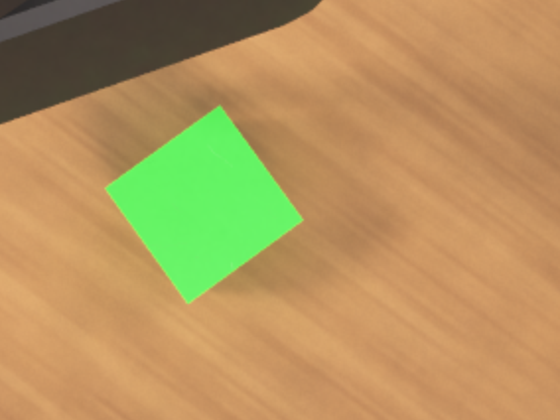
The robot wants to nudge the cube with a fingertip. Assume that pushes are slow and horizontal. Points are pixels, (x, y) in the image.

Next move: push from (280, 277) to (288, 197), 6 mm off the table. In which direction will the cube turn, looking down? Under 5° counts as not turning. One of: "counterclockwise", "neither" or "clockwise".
counterclockwise
